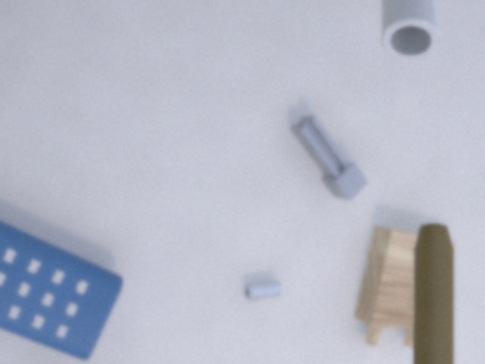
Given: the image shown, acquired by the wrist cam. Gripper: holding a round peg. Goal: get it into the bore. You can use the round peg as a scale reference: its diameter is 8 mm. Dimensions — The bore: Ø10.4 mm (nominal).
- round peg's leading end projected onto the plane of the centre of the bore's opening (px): [421, 41]
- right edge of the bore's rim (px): [431, 40]
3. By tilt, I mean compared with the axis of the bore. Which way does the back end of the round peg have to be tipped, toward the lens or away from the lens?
Toward the lens
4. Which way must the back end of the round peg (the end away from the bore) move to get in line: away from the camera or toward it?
Toward it
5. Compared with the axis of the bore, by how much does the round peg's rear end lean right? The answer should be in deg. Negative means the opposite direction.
-2.2
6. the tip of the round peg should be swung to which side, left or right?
left
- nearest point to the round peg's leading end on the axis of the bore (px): [420, 226]
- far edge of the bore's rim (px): [412, 55]
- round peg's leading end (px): [433, 226]
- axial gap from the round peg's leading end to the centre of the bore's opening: 0.0564 m
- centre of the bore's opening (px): [411, 41]
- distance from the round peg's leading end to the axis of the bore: 0.0027 m
